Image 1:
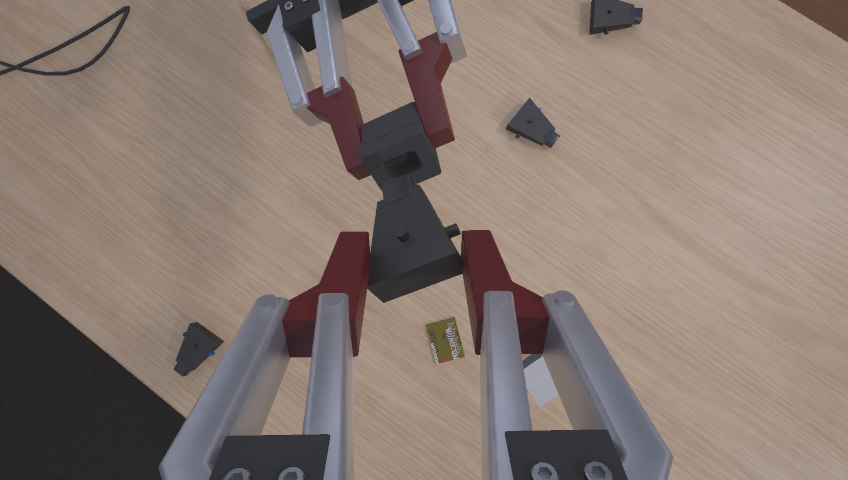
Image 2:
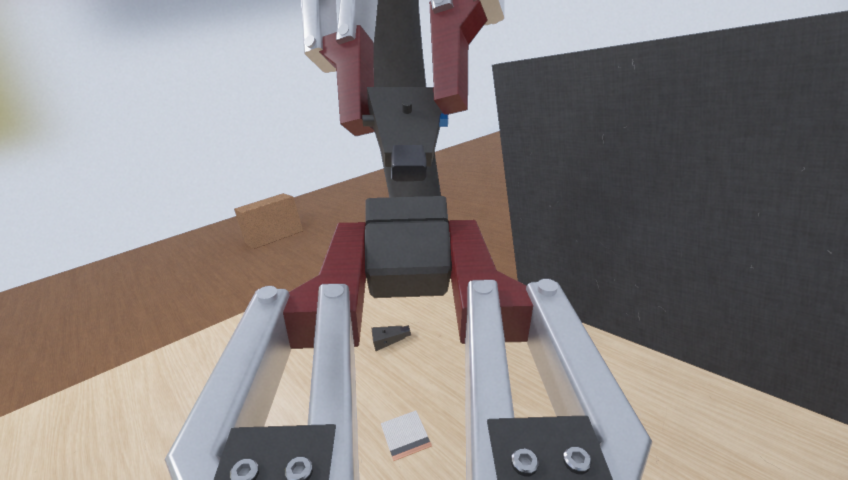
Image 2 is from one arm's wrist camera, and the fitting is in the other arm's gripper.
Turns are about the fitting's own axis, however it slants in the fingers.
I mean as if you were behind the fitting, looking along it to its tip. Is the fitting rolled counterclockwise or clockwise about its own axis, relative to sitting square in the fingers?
Counterclockwise
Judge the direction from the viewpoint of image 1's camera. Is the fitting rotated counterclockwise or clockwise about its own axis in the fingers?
Counterclockwise
